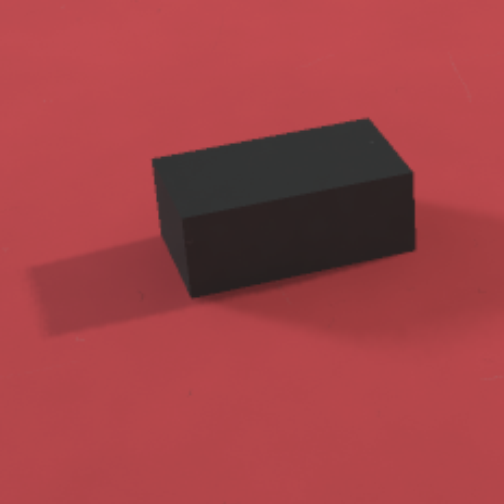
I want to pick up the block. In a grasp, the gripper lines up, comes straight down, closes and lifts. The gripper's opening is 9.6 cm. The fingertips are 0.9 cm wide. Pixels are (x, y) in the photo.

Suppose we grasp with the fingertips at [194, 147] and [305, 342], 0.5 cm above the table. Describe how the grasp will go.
It's held firmly, and lifts cleanly.
